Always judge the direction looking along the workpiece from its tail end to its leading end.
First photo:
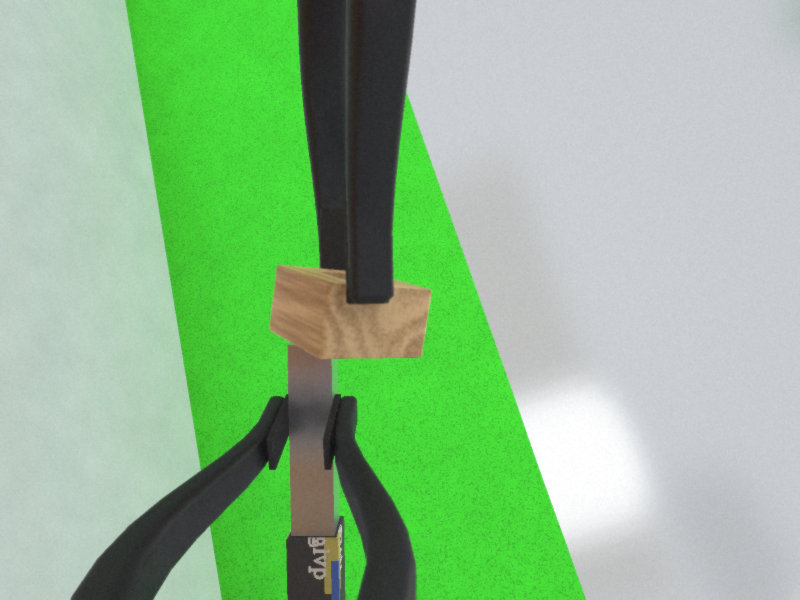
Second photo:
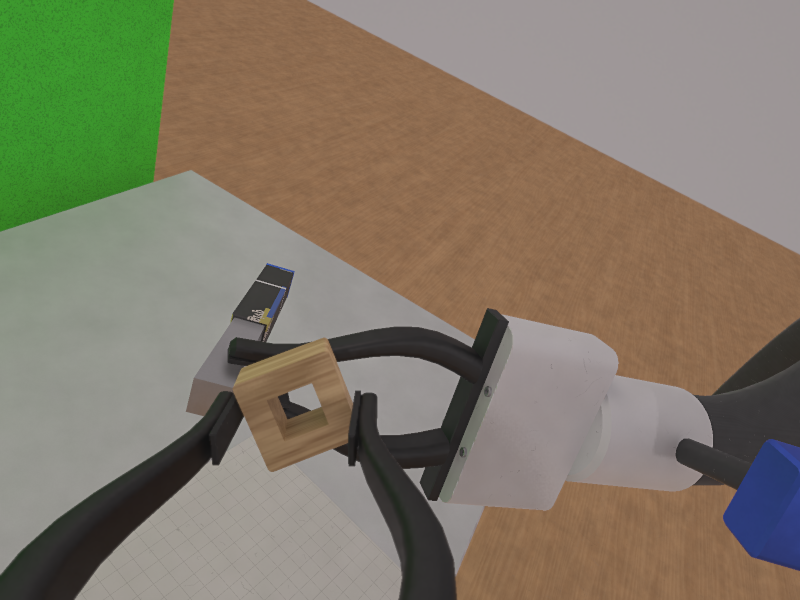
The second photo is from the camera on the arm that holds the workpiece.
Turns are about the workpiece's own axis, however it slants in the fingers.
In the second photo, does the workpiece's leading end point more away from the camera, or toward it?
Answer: away

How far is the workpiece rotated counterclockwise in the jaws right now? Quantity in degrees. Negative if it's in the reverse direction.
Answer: +20
